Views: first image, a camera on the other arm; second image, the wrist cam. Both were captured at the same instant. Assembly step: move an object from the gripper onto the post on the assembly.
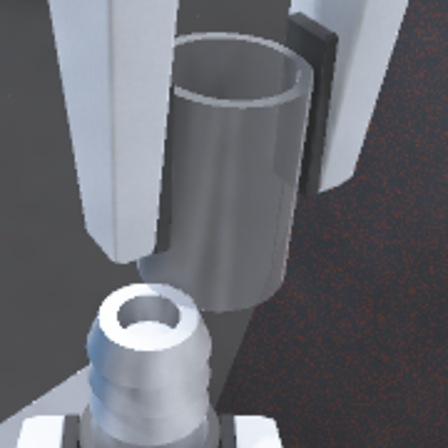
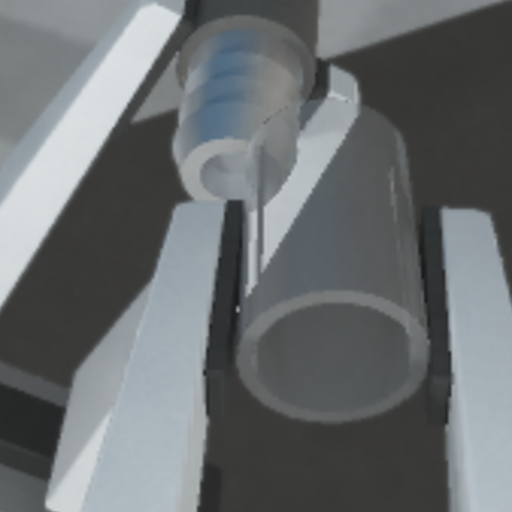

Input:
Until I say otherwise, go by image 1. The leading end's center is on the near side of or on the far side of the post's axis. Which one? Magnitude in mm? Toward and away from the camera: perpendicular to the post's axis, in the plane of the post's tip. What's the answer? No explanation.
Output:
10 mm to the far side

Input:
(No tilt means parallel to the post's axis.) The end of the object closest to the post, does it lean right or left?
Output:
It leans left.

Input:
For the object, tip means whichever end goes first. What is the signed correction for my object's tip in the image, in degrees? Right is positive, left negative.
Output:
3°

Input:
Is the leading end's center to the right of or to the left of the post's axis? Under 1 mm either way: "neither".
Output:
Right

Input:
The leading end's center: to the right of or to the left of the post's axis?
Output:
Right
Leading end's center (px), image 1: (210, 264)
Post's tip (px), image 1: (148, 315)
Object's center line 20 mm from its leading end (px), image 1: (222, 143)
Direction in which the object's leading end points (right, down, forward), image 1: [-0.04, 0.84, 0.53]
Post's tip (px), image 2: (231, 176)
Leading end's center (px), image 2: (326, 160)
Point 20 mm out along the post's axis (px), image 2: (215, 295)
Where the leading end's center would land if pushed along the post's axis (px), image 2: (326, 156)
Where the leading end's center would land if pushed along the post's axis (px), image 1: (210, 268)

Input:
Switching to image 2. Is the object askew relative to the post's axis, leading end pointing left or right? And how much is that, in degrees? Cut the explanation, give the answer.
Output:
3° left

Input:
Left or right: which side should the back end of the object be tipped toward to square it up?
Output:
Left
